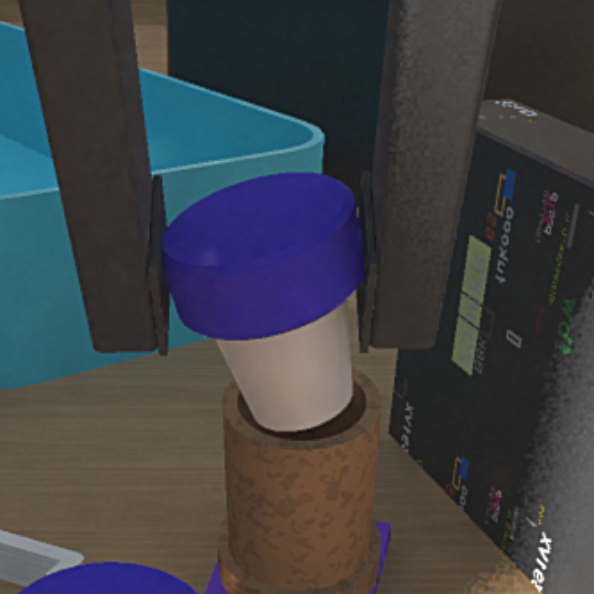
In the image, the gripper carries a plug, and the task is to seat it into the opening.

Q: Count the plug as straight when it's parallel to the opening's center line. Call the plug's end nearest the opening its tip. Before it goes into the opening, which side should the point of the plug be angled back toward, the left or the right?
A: It should be angled back toward the left.
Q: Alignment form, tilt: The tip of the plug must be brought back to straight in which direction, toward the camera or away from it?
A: The tip must be brought back 2° away from the camera.
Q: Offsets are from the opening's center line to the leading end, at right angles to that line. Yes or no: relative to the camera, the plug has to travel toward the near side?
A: No
